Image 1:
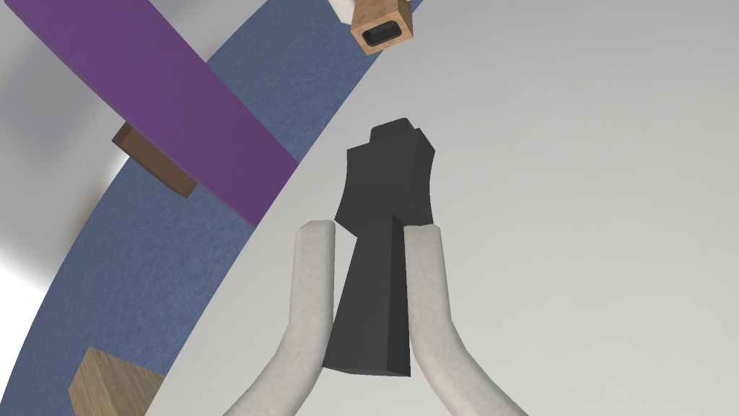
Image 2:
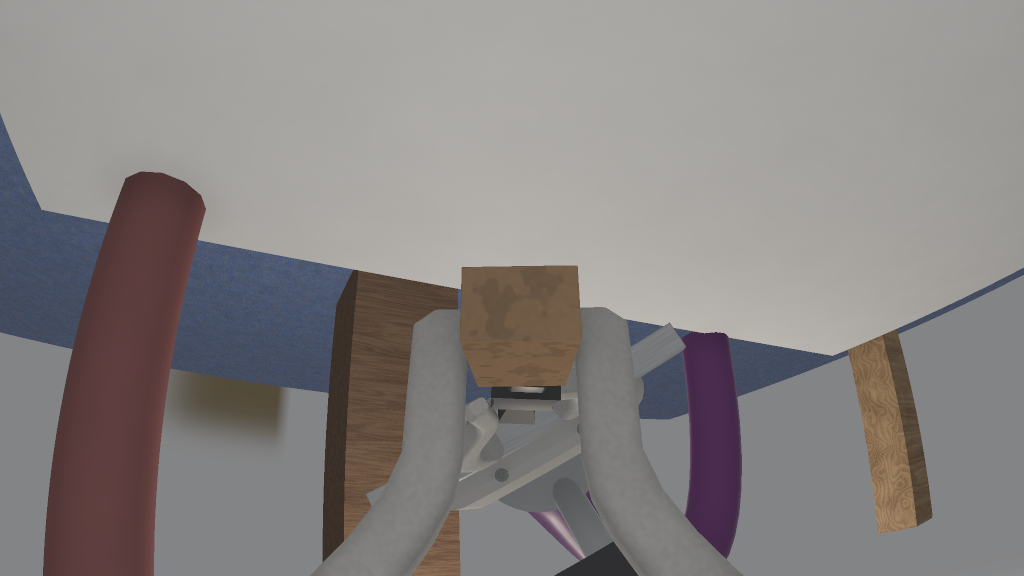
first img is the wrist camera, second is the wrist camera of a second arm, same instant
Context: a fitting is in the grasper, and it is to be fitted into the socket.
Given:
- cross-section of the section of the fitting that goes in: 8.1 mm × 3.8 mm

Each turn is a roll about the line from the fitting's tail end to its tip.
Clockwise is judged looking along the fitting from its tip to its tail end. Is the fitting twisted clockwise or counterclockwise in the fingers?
clockwise
